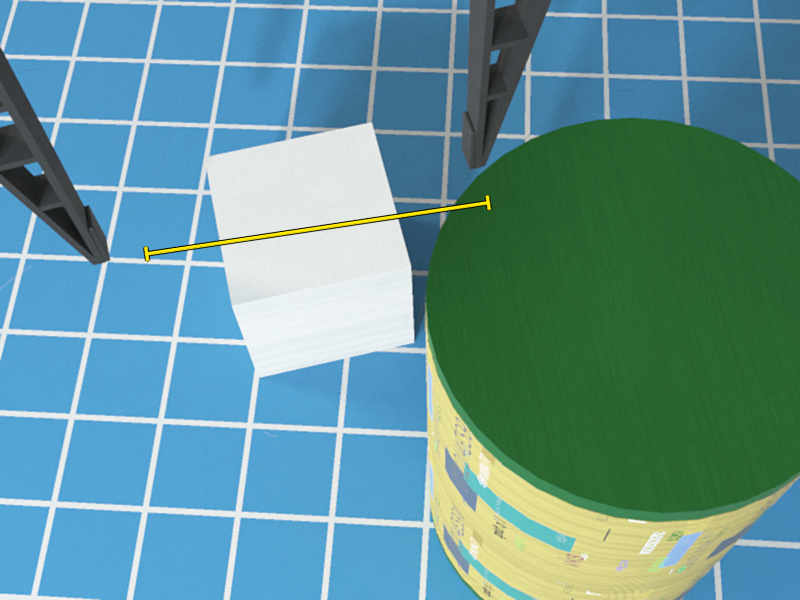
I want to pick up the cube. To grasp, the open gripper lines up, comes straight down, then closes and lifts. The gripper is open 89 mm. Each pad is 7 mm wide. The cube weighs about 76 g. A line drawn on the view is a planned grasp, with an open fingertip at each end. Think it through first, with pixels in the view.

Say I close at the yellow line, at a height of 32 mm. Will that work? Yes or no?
Open fingertips: (146, 253) and (488, 202)
Way in: clear.
The fingers overlap it by 11 mm from their tips.
Width at the pads: 43 mm
Once gripped, the pads press on it head-on.
Weight: about 76 g
Center of mass: (313, 253), 1 mm horizontally from the middle of where it's gripped
The pads can hold that.
Answer: Yes
